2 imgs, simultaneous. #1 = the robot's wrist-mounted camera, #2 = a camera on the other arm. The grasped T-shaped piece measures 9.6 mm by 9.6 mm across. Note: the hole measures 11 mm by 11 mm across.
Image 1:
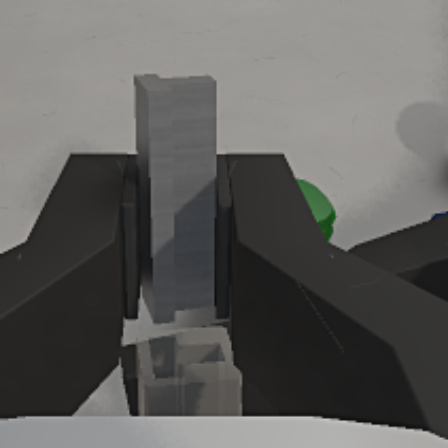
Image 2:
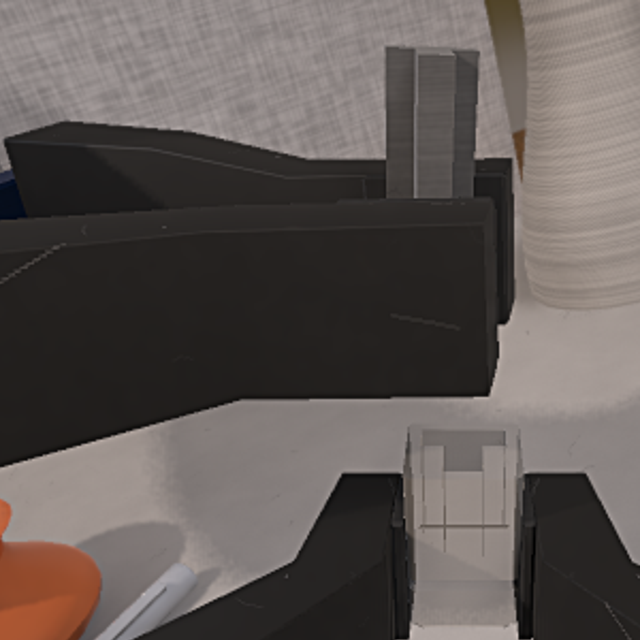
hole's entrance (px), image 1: (186, 354)
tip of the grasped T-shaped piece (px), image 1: (180, 304)
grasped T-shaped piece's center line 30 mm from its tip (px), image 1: (177, 102)
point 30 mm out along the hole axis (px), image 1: (185, 174)
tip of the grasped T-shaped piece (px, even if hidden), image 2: (428, 359)
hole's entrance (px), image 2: (463, 449)
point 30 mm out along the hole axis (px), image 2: (462, 204)
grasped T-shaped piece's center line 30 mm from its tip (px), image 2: (433, 82)
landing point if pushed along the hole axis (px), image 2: (430, 443)
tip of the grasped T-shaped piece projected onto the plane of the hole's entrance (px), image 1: (180, 371)

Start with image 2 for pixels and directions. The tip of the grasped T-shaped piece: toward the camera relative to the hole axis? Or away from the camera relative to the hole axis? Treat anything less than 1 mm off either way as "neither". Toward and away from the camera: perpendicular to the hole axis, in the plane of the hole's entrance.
away

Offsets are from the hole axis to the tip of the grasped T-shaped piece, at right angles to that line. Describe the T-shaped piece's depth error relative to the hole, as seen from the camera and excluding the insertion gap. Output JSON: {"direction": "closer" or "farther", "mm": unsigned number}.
{"direction": "farther", "mm": 1.6}

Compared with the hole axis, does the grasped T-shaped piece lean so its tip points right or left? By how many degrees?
left, 3°

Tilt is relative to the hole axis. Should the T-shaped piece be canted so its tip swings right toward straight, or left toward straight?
Right
